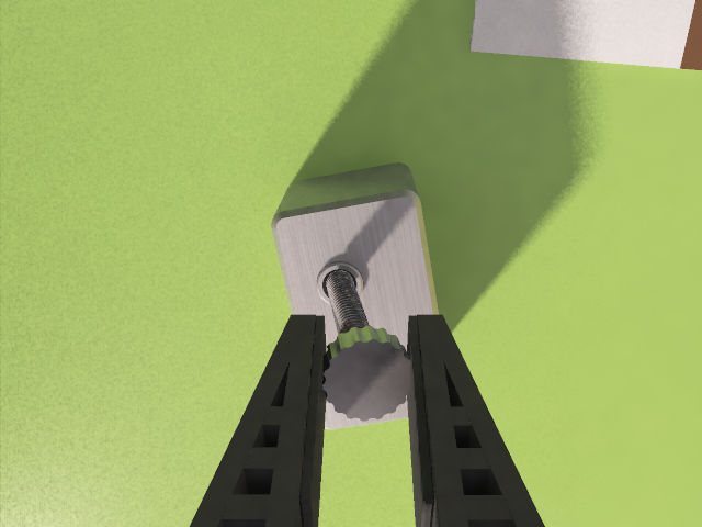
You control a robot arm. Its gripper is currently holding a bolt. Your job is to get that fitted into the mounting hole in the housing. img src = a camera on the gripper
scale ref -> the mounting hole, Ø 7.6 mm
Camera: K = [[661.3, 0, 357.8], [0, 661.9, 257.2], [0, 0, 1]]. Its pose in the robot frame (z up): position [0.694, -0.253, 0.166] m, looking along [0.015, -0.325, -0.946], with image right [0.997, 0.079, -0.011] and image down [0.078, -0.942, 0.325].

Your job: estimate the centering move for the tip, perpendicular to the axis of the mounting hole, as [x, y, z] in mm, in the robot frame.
[0.1, -1.3, 0.0]
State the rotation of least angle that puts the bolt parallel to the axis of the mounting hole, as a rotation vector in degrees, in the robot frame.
[0, -8, 0]
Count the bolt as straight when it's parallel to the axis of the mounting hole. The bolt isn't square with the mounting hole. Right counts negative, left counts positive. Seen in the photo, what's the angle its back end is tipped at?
-8°
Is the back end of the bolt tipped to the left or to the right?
right
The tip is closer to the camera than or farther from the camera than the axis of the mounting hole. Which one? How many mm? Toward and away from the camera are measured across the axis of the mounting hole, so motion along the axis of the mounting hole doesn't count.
1.3 mm closer
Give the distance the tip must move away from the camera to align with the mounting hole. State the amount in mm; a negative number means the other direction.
1.3
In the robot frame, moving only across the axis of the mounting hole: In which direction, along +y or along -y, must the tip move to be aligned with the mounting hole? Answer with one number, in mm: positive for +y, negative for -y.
-1.3
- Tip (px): (339, 282)
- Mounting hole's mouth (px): (339, 285)
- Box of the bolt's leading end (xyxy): [326, 270, 352, 294]
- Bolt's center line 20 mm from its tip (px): (351, 321)
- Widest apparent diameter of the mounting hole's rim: 35 px
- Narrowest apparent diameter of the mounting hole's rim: 32 px
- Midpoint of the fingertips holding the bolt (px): (366, 346)
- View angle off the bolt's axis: 22°
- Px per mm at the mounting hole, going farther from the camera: 4.3
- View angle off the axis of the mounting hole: 22°
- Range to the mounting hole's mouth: 14.4 cm
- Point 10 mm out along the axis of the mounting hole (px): (337, 303)
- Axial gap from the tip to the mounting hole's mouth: 1.5 mm
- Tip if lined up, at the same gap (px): (339, 288)
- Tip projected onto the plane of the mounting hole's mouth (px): (339, 280)
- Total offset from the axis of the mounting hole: 1.3 mm
